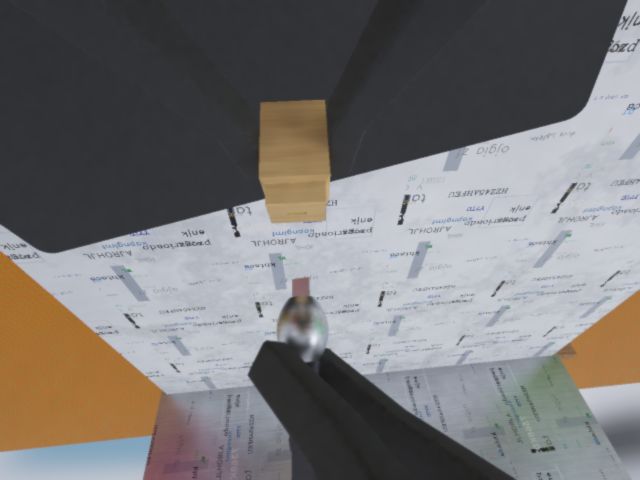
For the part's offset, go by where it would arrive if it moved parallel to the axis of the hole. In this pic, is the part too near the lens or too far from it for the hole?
Too far

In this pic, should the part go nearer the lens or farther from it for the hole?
Nearer

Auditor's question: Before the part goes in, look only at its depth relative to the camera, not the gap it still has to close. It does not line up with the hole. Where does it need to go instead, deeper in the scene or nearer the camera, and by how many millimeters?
Nearer the camera, 5.6 mm
